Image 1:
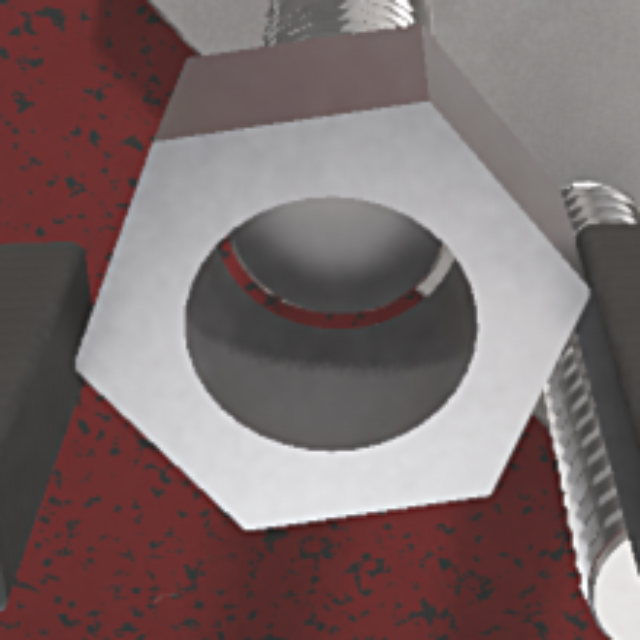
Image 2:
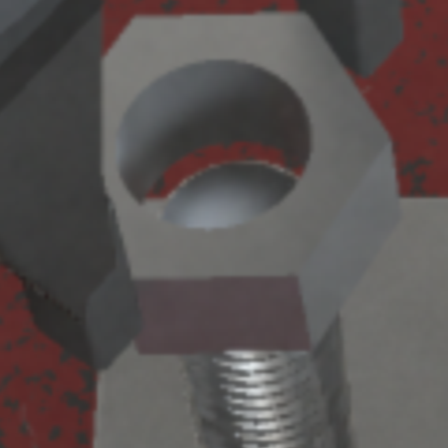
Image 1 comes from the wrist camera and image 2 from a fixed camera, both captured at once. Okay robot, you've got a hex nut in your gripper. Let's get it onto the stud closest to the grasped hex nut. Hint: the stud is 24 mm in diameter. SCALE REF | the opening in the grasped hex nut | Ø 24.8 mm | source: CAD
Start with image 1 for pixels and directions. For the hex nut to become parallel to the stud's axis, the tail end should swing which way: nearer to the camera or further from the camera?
Further
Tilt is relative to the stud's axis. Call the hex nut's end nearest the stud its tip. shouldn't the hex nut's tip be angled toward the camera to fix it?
yes
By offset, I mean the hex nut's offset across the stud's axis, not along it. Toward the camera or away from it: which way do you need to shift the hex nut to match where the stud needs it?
Away
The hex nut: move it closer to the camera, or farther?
Farther
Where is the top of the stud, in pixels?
(339, 221)
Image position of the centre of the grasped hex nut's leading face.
(338, 220)
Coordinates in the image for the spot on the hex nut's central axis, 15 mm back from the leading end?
(333, 297)
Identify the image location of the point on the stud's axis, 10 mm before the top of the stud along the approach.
(336, 273)
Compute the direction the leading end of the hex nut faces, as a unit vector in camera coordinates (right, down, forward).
[-0.04, -0.35, 0.93]
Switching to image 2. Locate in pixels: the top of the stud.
(240, 234)
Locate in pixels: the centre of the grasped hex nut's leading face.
(232, 223)
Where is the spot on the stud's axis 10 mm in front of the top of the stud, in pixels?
(233, 197)
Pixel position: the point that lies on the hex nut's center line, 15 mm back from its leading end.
(218, 164)
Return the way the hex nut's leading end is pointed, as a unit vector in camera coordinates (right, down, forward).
[0.03, 0.53, 0.85]
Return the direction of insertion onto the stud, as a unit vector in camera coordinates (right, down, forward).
[0.00, 0.51, 0.86]
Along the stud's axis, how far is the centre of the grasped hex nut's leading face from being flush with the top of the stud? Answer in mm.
1.8 mm
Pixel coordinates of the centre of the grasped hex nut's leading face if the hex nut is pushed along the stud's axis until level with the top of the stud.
(233, 229)
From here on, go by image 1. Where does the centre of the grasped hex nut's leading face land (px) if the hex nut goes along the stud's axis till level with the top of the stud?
(338, 212)
